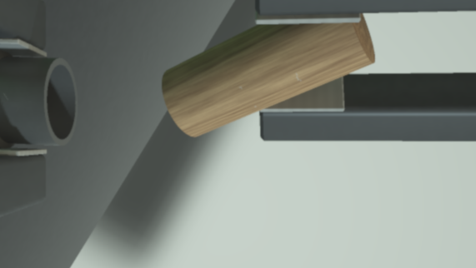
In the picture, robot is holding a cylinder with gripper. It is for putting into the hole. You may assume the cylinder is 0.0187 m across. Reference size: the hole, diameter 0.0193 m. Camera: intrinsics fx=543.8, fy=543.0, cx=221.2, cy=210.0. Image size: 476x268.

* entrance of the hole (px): (62, 102)
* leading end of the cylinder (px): (184, 102)
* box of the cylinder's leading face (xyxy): [161, 68, 204, 136]
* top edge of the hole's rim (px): (61, 64)
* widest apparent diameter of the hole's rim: 75 px
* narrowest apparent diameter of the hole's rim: 29 px
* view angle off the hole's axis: 68°
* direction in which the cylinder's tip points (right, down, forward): [-0.84, 0.28, 0.47]
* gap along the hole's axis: 32 mm
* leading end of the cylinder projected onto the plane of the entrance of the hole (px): (65, 98)

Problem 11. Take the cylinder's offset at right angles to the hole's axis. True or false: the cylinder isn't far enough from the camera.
False

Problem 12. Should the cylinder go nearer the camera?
Yes

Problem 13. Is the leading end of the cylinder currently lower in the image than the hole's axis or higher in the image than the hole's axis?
higher

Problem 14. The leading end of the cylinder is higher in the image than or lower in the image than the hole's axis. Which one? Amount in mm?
1 mm higher

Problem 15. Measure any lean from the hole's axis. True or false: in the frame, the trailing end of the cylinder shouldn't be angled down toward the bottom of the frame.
False

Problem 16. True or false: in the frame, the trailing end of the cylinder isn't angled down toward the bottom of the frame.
True

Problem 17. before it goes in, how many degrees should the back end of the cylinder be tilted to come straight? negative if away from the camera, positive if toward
-21°

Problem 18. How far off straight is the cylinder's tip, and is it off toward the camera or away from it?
21°, away from the camera
